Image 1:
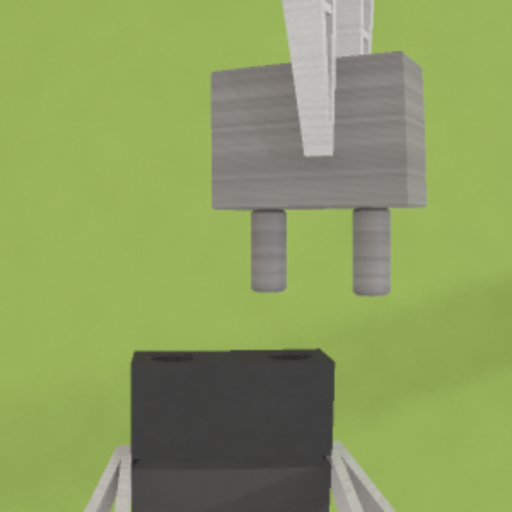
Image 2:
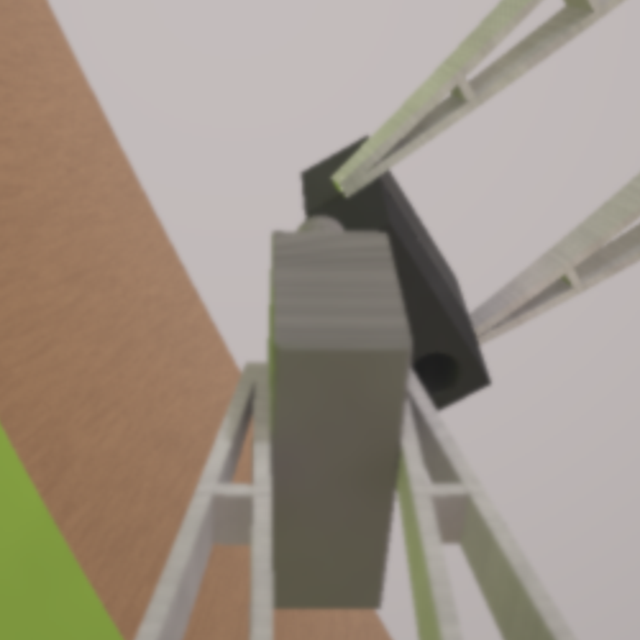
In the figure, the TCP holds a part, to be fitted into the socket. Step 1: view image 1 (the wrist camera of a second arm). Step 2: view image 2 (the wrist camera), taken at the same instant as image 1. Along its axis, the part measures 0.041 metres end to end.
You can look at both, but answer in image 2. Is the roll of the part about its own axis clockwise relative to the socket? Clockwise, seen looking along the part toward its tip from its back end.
Yes

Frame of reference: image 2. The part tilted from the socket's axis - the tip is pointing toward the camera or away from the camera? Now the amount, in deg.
0 degrees

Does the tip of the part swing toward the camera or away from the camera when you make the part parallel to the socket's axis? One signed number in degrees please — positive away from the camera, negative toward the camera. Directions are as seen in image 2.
0

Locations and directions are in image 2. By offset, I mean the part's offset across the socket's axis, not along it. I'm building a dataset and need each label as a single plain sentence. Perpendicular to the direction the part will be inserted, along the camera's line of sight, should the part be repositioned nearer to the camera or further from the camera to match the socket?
It should be repositioned further from the camera.
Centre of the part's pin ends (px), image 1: (318, 293)
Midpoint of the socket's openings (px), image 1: (230, 356)
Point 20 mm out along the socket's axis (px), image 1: (231, 238)
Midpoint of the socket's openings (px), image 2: (404, 328)
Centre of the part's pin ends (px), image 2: (316, 301)
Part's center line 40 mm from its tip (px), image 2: (332, 487)
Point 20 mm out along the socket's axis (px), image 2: (421, 404)
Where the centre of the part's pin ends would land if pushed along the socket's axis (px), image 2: (312, 267)
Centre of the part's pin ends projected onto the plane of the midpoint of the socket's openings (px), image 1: (317, 348)
